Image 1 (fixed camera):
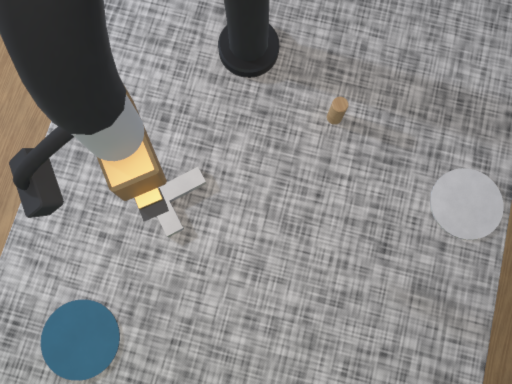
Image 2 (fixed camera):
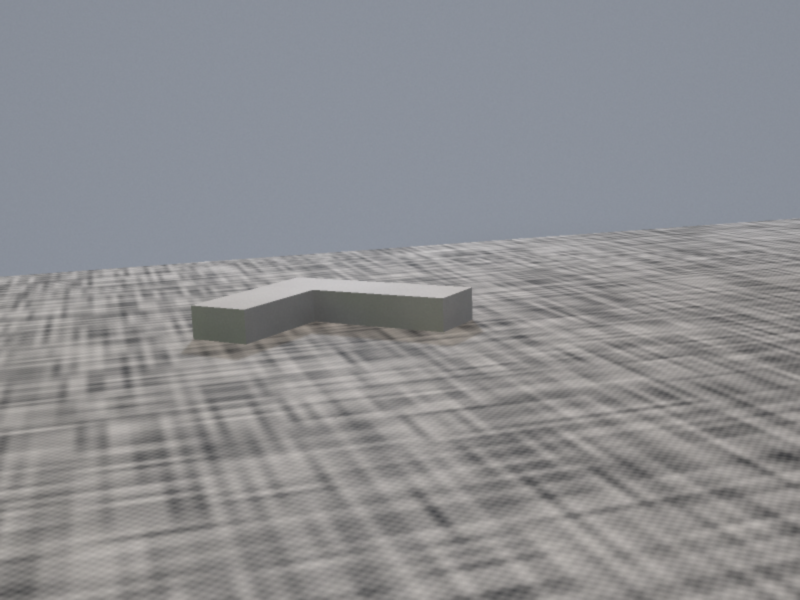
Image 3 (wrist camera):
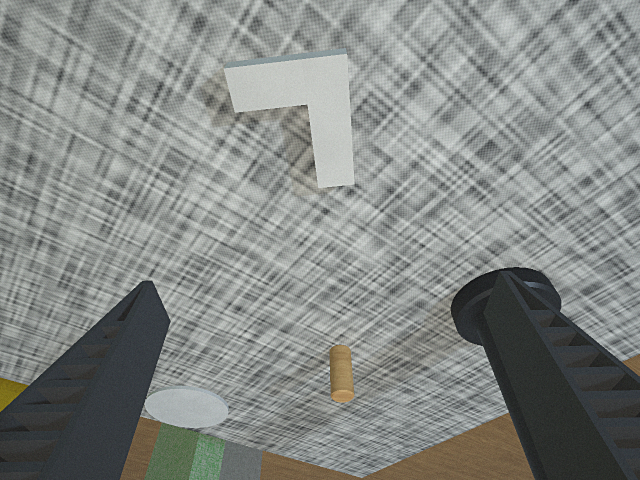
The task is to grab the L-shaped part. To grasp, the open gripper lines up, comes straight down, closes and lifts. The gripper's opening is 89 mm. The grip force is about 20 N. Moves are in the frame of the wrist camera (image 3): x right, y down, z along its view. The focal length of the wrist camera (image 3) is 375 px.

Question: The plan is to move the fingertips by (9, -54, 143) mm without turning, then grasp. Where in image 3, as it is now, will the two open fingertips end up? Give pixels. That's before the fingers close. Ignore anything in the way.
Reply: (267, 183) and (404, 179)

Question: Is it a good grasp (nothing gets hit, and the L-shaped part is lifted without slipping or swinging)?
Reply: No.

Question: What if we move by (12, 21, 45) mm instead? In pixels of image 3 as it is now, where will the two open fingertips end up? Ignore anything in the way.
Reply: (240, 336) and (468, 330)

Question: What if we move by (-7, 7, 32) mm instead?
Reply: (181, 306) and (430, 300)

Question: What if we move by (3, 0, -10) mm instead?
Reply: (156, 308) and (521, 298)

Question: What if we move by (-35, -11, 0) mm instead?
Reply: (31, 263) and (360, 253)

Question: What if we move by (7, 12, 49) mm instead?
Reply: (230, 310) and (451, 304)

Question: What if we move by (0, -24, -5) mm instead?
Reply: (154, 212) and (499, 201)

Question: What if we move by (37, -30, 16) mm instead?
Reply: (301, 198) and (587, 189)
